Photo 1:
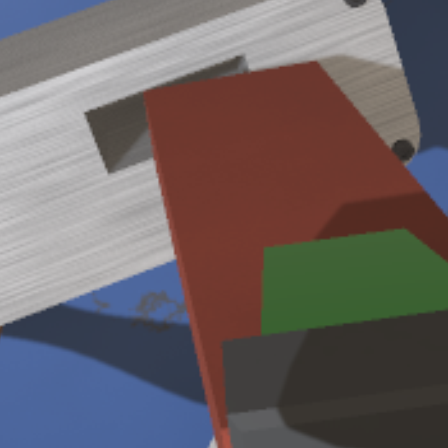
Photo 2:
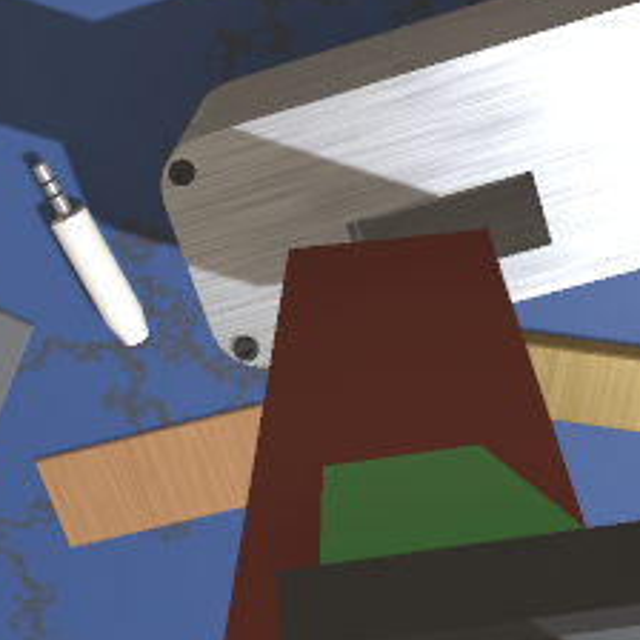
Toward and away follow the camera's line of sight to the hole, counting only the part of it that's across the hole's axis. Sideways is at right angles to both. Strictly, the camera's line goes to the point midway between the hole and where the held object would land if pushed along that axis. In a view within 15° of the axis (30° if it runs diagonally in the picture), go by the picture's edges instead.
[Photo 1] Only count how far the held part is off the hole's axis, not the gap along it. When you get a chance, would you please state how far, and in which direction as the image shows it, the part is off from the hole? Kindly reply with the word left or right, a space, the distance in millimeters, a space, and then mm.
right 11.8 mm
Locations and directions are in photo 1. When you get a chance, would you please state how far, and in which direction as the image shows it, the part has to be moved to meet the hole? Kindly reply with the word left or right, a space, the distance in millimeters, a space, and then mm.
left 11.8 mm
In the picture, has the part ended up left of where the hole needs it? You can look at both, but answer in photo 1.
No
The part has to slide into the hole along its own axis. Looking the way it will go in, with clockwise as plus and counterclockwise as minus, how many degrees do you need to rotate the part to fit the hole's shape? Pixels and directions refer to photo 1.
-10.8°
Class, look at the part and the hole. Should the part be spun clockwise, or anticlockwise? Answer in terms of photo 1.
anticlockwise
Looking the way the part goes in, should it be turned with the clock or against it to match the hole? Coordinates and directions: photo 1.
Against it
